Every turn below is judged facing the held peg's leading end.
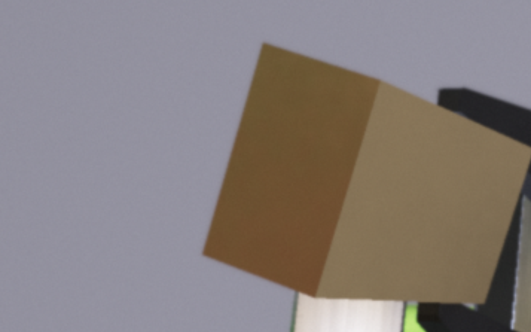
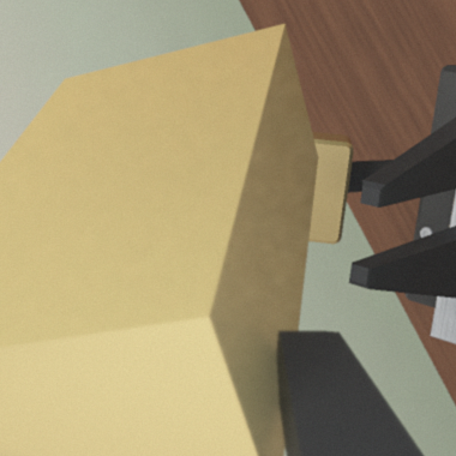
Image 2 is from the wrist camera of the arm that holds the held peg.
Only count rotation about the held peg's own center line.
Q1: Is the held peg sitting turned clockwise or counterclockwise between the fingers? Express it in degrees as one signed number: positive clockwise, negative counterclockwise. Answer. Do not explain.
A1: +18

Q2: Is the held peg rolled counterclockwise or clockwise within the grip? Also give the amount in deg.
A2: clockwise, 18°
